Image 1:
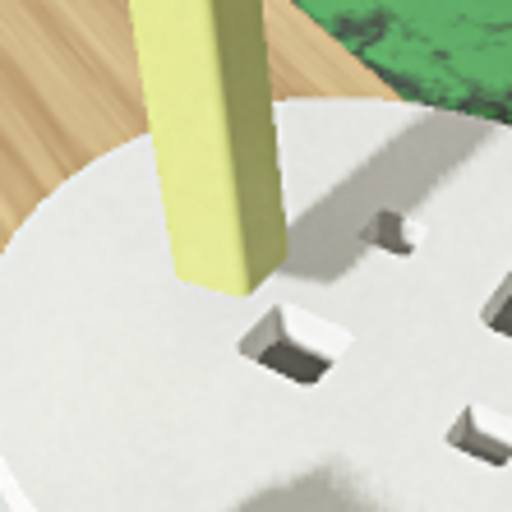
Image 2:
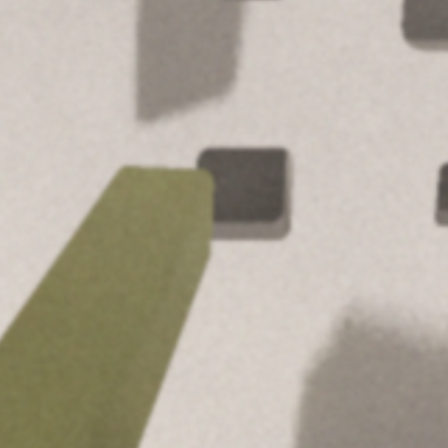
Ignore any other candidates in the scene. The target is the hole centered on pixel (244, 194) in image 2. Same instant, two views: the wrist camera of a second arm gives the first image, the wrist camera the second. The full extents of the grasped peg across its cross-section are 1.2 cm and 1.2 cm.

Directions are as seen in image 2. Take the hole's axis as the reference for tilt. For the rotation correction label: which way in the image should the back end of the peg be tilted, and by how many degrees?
Right, 11°
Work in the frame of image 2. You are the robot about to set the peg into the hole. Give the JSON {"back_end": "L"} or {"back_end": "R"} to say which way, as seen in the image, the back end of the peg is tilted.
{"back_end": "L"}
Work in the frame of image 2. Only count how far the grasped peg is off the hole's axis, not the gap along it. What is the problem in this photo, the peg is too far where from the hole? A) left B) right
A
